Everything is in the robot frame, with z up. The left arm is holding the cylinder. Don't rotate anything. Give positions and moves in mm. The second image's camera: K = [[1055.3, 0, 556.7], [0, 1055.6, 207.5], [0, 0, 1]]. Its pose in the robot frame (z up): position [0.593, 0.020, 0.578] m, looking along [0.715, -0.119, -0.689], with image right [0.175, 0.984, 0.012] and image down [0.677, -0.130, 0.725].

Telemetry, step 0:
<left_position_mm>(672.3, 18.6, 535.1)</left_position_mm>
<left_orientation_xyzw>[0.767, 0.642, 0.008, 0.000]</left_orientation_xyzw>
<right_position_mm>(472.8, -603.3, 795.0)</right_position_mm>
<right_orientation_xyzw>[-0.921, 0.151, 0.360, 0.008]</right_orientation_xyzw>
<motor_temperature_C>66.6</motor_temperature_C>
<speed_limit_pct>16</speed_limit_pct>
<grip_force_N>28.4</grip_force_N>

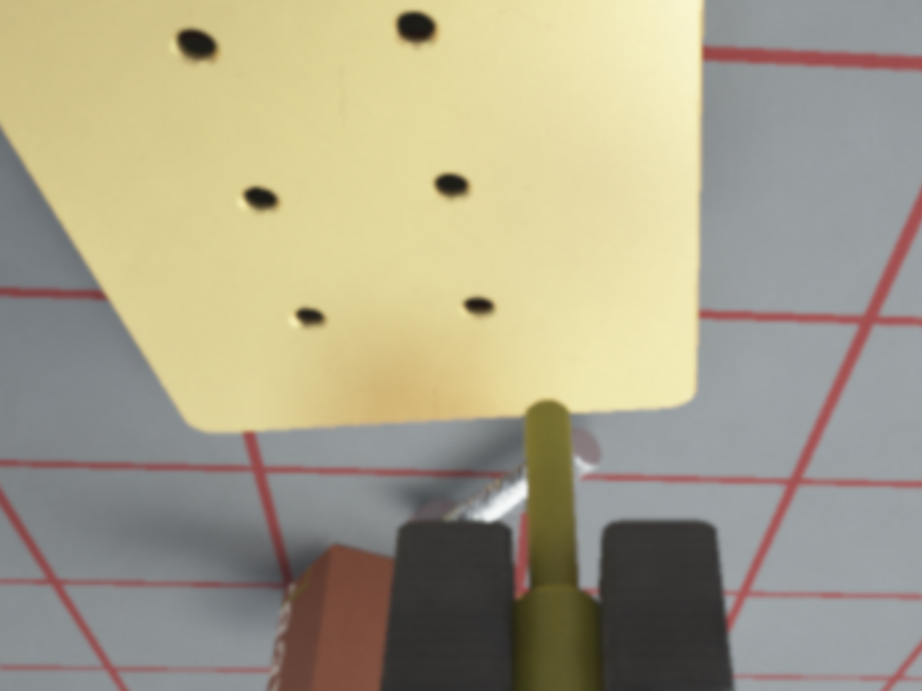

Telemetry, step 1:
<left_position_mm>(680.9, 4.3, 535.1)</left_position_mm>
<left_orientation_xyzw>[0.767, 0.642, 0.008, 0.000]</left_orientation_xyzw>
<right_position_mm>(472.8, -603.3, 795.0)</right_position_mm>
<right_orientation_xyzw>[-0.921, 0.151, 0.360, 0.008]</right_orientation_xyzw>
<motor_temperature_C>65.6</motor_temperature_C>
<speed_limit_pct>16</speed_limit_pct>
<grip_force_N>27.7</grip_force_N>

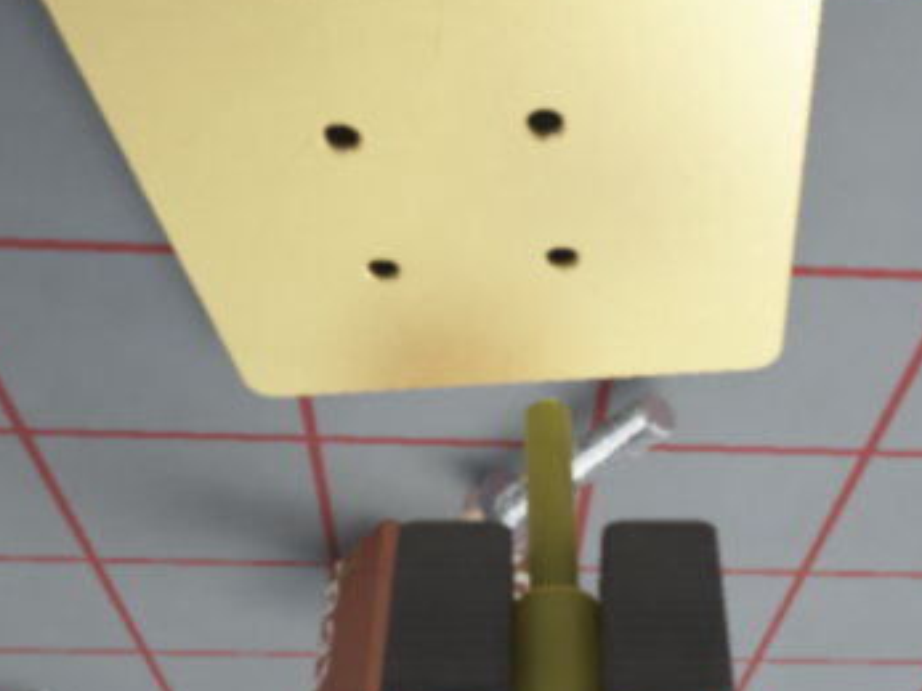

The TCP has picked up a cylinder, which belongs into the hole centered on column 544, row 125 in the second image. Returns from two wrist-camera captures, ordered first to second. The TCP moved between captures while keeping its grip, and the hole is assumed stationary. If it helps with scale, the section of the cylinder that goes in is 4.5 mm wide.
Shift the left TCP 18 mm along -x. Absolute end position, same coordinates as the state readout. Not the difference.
(662.9, 4.3, 535.1)
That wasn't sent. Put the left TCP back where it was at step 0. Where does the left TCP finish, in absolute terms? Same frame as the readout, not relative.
(672.3, 18.6, 535.1)
